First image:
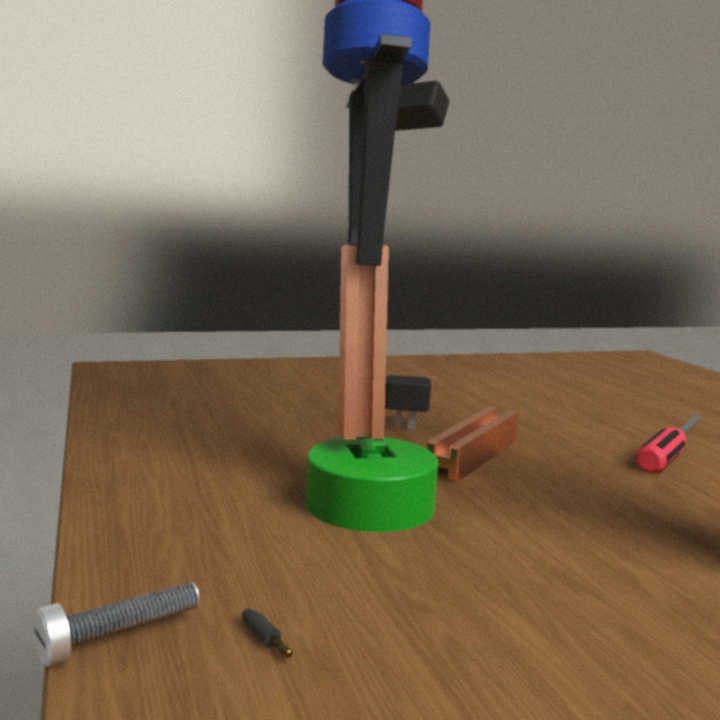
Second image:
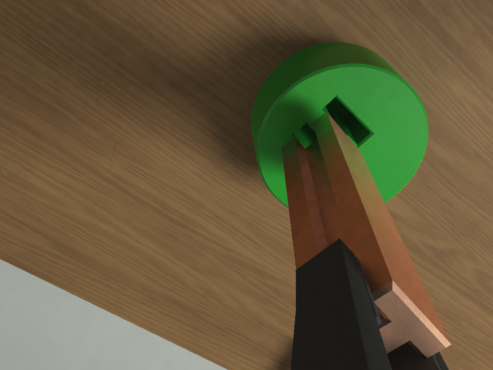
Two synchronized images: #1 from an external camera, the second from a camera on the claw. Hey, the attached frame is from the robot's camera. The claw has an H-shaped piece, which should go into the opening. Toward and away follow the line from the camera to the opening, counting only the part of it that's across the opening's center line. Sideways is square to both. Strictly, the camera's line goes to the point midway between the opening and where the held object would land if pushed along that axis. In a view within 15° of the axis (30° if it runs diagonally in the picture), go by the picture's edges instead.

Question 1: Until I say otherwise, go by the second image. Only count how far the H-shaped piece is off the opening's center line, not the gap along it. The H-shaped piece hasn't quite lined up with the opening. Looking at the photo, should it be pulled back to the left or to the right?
It should be pulled back to the right.
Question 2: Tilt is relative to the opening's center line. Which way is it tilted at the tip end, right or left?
right
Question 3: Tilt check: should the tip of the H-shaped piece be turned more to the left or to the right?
left
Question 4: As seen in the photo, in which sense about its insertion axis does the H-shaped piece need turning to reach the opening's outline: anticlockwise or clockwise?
anticlockwise
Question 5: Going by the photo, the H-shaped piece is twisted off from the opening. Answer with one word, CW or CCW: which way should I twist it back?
CCW
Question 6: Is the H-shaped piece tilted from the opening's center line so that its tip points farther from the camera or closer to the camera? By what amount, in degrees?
6 deg farther
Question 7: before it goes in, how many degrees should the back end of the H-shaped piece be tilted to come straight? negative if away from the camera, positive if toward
-6°
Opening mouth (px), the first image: (371, 450)
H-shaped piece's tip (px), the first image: (360, 437)
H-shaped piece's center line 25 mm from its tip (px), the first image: (361, 397)
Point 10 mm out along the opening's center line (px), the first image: (371, 435)
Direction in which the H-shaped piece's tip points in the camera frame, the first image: [-0.02, 1.00, 0.09]
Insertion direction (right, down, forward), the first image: [-0.05, 0.98, 0.20]
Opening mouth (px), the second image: (332, 135)
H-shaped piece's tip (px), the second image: (320, 148)
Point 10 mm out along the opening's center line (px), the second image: (337, 145)
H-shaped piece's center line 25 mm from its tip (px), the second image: (327, 172)
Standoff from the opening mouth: 7.9 mm
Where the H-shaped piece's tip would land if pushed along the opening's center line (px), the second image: (317, 140)
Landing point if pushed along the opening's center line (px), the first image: (359, 449)
